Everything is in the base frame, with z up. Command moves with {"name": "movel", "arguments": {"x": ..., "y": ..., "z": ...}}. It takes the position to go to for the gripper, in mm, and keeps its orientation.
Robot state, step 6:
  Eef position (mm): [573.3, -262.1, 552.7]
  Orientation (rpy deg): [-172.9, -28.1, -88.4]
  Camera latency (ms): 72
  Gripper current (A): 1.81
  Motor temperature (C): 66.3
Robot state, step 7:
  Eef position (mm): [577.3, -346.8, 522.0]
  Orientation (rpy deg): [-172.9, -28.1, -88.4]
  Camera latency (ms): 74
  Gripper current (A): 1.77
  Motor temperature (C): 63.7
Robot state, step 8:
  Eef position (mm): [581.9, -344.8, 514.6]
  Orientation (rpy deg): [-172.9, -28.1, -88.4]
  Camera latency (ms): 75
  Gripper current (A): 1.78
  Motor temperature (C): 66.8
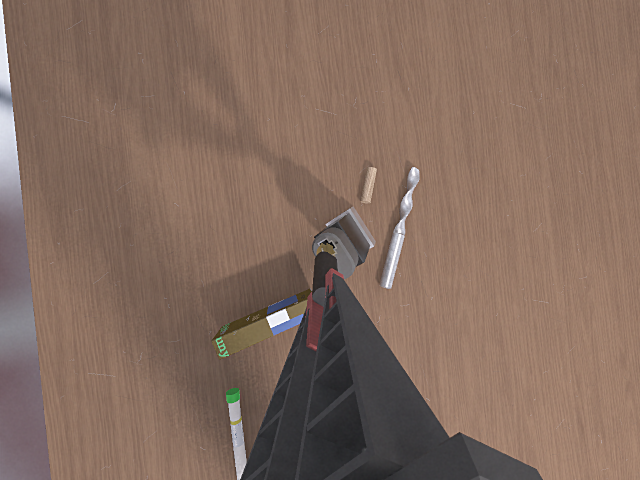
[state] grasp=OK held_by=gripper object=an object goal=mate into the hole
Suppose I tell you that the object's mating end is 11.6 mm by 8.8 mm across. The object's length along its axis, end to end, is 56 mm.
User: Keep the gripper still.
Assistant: {"name": "movel", "arguments": {"x": 581.9, "y": -344.8, "z": 514.6}}

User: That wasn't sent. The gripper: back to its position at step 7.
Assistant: {"name": "movel", "arguments": {"x": 577.3, "y": -346.8, "z": 522.0}}
